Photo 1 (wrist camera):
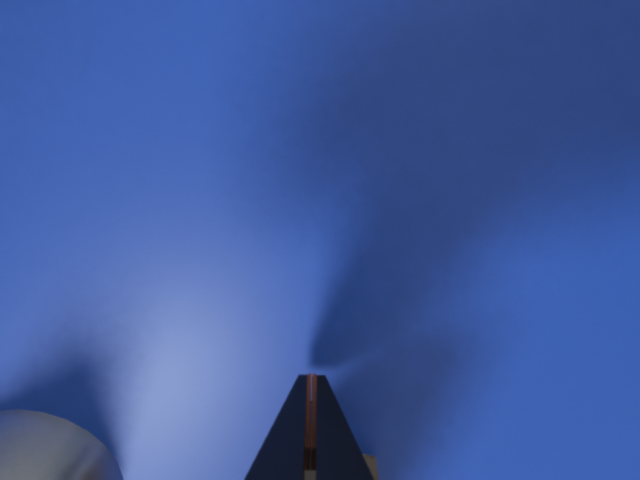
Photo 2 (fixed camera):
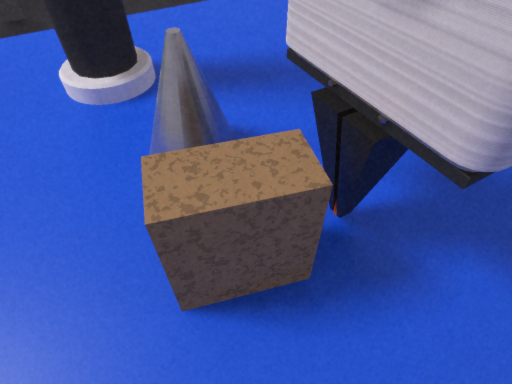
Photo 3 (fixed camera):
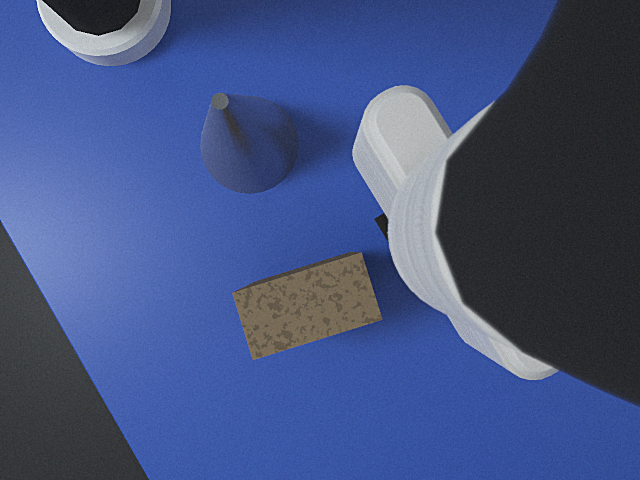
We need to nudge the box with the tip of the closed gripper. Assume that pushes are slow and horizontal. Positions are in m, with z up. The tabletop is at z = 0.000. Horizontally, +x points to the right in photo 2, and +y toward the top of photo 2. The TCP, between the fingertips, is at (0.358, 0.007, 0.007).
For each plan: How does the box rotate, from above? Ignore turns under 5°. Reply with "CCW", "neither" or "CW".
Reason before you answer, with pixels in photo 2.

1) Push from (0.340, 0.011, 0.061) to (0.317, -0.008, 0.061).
Center of mass: (237, 225)
Path: (324, 144) to (284, 169)
The line of the push goes through the center of mass.
That leaves almost no lever to turn it.
Answer: neither
